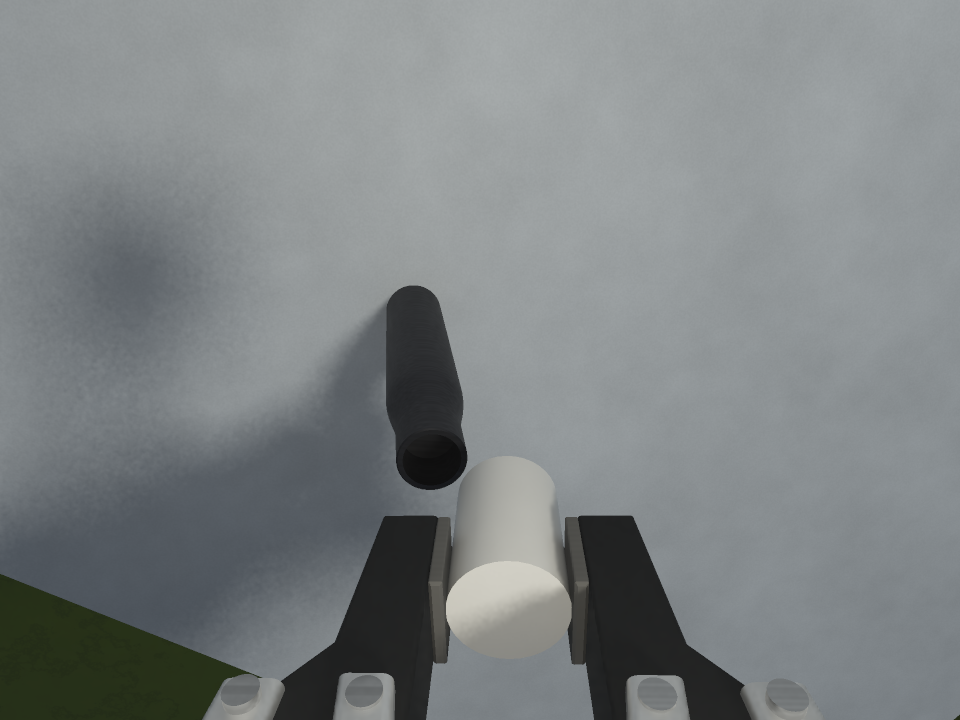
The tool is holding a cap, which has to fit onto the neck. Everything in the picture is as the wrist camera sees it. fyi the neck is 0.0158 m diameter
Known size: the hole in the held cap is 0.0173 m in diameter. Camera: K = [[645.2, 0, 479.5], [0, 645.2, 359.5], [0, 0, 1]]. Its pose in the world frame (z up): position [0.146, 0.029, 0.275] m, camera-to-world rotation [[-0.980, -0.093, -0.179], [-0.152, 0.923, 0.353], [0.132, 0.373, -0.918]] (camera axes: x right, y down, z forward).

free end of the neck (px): (432, 460)
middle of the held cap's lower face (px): (507, 497)
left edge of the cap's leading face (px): (458, 504)
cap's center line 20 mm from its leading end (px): (508, 563)
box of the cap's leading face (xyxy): [458, 455, 556, 538]
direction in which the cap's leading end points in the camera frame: [0.03, -0.38, 0.92]
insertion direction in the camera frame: [-0.13, -0.37, 0.92]
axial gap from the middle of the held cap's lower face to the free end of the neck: 13.1 mm
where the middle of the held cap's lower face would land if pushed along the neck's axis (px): (497, 464)
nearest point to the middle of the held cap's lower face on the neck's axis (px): (436, 493)

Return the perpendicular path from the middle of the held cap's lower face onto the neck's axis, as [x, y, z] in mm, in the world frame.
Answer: [14.8, 0.0, 0.0]

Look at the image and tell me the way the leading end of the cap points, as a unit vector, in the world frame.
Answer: [-0.16, -0.03, -0.99]

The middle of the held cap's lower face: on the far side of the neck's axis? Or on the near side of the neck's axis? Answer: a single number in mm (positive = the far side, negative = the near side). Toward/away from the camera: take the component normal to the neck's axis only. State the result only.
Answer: 4.8

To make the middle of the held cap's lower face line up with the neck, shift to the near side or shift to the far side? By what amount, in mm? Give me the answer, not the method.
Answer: 4.8 mm to the near side

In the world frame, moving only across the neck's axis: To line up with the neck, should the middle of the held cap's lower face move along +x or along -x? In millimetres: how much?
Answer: 14.8 mm +x

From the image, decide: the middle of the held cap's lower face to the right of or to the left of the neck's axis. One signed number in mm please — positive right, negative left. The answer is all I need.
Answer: 14.0

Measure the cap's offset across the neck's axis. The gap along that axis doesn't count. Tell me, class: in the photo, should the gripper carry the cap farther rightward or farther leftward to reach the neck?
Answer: It should carry it farther leftward.

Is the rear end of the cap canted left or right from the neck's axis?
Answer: left

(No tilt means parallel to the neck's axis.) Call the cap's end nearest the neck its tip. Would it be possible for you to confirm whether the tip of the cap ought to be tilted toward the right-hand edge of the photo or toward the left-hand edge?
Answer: It ought to be tilted toward the left-hand edge.
